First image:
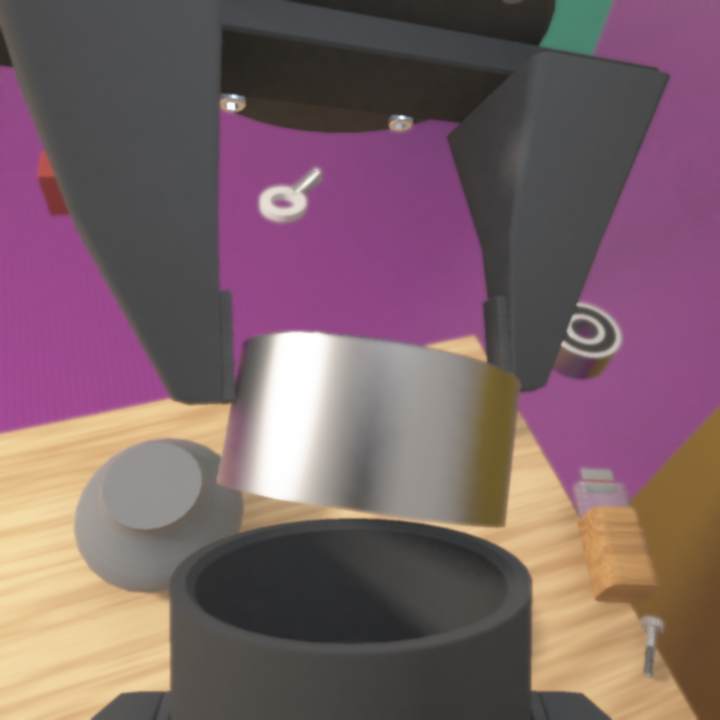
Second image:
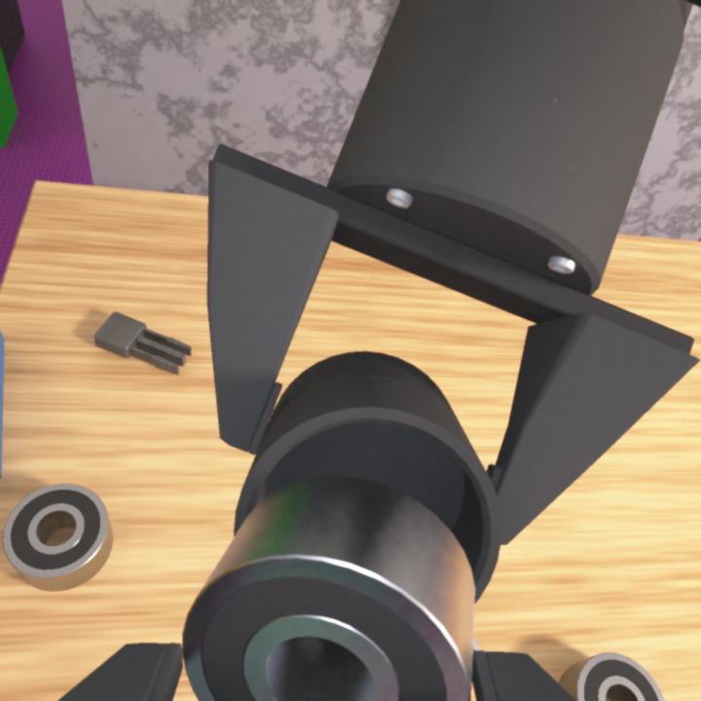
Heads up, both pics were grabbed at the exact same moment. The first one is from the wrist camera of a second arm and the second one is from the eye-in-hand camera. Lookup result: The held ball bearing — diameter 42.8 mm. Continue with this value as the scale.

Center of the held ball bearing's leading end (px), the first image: (360, 502)
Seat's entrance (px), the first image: (351, 567)
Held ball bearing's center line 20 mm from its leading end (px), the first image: (379, 372)
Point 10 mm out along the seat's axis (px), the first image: (351, 497)
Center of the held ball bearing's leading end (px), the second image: (350, 584)
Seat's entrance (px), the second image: (367, 536)
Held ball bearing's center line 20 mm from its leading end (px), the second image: (320, 676)
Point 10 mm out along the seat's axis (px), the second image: (369, 565)
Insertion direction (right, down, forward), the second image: [0.00, -0.20, 0.98]
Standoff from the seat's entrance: 8 mm
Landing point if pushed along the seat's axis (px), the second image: (350, 560)
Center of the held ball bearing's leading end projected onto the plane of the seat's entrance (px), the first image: (360, 553)

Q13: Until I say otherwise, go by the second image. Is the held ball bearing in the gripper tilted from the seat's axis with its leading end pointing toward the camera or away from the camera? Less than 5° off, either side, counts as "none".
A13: Toward

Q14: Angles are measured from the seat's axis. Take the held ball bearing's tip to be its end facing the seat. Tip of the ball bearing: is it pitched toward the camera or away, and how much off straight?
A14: Toward, 7°

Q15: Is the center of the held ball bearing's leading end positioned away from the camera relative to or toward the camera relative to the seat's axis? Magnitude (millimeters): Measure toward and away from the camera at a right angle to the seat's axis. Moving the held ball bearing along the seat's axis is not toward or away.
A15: Away, 5 mm

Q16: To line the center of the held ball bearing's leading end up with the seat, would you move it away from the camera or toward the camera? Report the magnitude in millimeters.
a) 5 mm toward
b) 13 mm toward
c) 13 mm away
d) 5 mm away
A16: a

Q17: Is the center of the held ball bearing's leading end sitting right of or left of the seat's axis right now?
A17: Left

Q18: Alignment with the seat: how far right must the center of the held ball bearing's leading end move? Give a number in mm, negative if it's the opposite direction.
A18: 3

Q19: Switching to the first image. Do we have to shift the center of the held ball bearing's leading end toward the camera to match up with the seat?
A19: Yes

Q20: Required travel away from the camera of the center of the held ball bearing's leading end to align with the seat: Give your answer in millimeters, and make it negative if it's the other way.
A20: -6

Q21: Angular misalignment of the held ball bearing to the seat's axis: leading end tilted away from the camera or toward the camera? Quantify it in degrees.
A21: Toward, 12°
